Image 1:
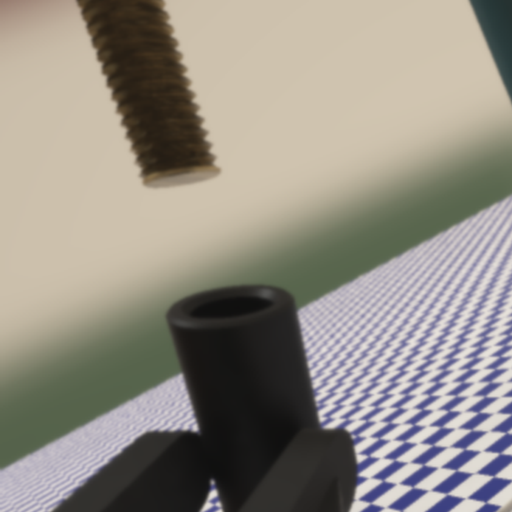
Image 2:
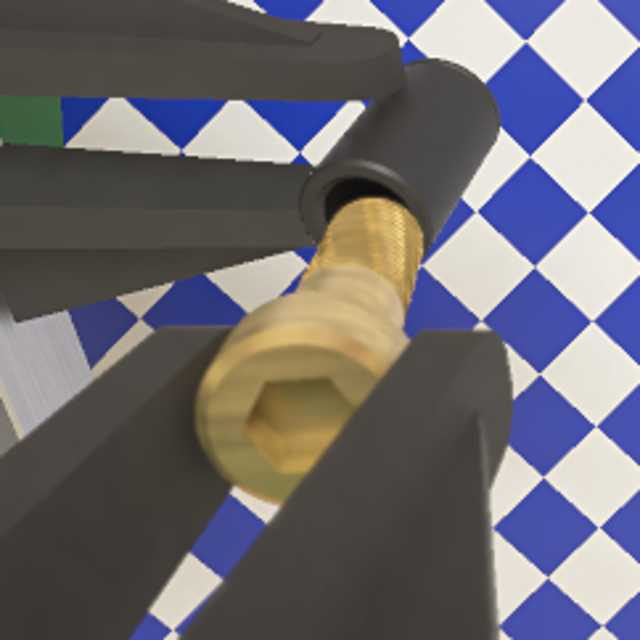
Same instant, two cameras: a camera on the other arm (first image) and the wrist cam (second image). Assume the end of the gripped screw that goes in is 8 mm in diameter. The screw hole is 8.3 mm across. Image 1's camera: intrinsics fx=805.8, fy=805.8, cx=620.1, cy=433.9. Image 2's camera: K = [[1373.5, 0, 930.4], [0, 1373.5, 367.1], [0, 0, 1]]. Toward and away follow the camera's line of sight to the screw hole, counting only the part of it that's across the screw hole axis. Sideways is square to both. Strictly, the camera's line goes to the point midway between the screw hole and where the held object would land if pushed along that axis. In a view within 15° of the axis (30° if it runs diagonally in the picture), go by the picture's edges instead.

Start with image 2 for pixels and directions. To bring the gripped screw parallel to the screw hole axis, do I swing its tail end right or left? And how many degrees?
4° left

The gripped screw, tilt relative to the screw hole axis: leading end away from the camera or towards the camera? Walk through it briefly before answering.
If it were straight, the gripped screw would be seen about 37° from end-on
It's seen about 18° from end-on
Its tail end leans 37 - 18 = 19° towards the camera, so its leading end points away from the camera
So: away

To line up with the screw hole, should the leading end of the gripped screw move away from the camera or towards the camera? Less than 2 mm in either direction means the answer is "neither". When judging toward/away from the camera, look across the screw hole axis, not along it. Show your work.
Image 2: leading end at (376, 240), screw hole at (364, 221)
Image 1: leading end at (183, 180), screw hole at (230, 302)
Let g be the gap along the axis, d the offset away from image 2's camera, and s the offset to the right in image 2
s ≈ 1.8 mm
In image 2 it looks 0.8 mm out along the axis: 0.59 g + 0.81 d - 0.01 s = 0.8
In image 1 it looks 13.2 mm out along the axis: 0.95 g - 0.28 d + 0.13 s = 13.2
Solving: g = 11.5 mm, d = -7.4 mm
So: away

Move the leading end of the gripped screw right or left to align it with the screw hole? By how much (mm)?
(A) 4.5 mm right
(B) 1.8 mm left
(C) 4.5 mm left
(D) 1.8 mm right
B

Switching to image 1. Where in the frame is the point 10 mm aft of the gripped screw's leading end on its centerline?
(148, 80)

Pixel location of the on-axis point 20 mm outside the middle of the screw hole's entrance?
(180, 99)

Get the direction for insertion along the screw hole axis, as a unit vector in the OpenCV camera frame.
[0.00, 0.87, 0.49]

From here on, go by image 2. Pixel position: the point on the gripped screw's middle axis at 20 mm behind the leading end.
(346, 318)

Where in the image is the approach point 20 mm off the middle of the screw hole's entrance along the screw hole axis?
(281, 336)

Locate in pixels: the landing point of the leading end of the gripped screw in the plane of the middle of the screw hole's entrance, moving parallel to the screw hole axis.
(418, 179)

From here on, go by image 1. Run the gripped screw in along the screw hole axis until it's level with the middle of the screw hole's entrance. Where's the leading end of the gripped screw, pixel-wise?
(210, 284)

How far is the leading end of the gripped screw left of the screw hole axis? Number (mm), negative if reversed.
+1.5

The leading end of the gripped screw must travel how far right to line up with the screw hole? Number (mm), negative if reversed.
+1.5

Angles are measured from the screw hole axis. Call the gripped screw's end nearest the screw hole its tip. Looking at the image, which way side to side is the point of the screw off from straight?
Right
